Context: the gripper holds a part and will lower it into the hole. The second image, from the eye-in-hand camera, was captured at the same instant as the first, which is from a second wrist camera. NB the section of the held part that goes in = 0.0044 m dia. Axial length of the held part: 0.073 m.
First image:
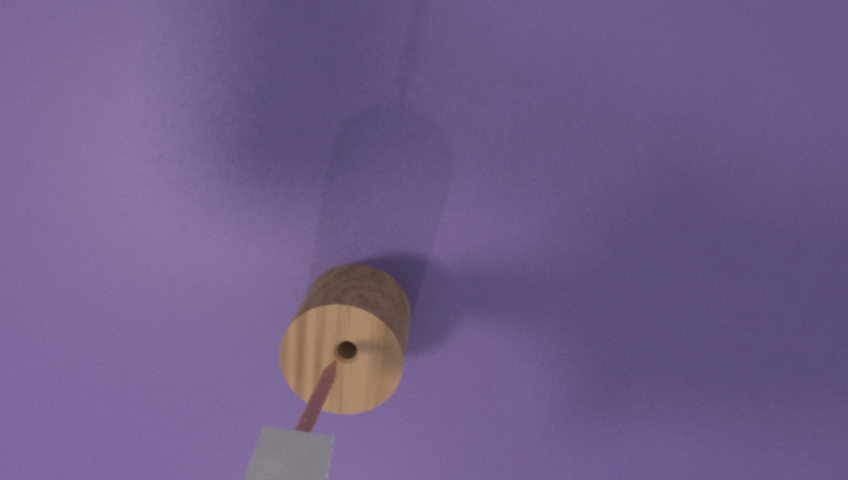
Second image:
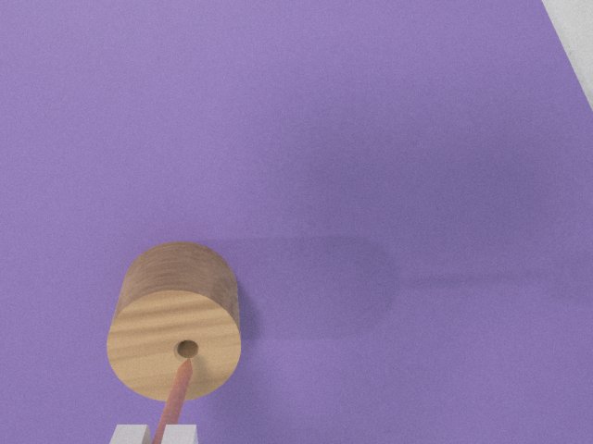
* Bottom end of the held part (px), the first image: (335, 360)
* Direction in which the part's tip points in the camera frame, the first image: [0.15, -0.42, 0.89]
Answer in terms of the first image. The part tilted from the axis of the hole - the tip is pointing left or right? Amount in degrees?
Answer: 3° right
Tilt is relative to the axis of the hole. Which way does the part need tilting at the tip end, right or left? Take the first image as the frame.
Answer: Left
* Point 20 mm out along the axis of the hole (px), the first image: (334, 386)
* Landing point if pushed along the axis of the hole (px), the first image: (340, 348)
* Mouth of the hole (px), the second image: (187, 351)
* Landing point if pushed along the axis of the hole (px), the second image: (190, 344)
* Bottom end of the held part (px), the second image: (189, 359)
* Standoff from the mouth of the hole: 8 mm
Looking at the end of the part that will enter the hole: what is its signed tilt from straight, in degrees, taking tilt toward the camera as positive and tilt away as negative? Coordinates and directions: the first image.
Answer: 8°
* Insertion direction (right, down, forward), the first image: [0.05, -0.33, 0.94]
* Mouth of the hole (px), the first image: (346, 351)
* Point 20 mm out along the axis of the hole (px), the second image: (184, 392)
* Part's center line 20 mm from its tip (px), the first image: (315, 403)
